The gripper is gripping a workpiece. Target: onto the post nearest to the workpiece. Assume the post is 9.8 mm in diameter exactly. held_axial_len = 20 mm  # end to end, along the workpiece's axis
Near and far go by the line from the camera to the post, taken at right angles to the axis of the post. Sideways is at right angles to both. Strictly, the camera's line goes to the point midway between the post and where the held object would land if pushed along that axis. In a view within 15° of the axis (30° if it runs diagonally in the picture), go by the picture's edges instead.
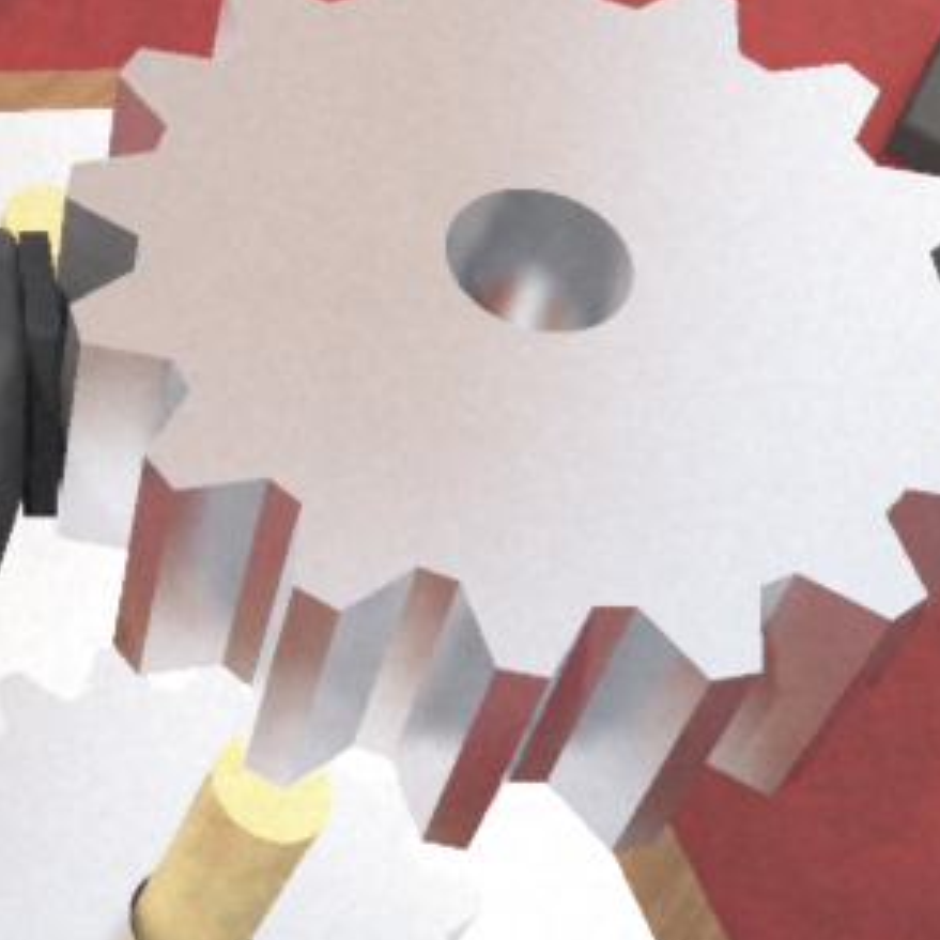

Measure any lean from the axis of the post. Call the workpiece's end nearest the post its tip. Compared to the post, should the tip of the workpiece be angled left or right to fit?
Left.
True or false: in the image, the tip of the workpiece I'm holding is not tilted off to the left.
True
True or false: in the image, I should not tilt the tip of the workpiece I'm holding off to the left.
False
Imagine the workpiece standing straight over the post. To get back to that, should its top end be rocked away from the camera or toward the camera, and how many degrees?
Away from the camera, 9 degrees.
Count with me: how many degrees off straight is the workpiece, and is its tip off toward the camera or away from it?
9 degrees, away from the camera.
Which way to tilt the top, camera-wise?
Away from the camera.
